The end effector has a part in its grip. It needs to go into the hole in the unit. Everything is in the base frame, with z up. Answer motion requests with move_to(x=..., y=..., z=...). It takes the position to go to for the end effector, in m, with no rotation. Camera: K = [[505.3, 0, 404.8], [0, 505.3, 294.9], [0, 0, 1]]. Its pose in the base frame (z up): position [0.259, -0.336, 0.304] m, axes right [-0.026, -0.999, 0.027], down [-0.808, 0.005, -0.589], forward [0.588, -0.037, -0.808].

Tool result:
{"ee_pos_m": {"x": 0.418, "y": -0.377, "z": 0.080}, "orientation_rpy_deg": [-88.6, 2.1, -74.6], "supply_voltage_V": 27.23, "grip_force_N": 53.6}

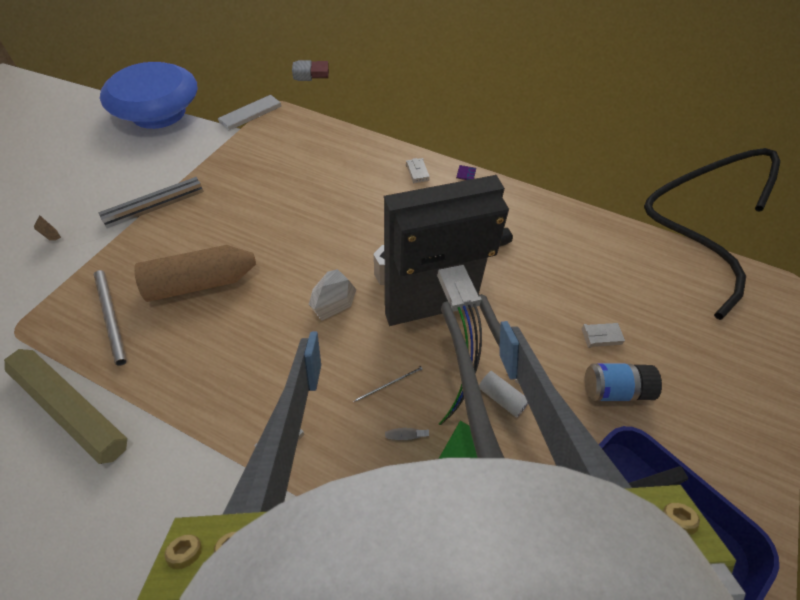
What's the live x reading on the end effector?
0.418 m
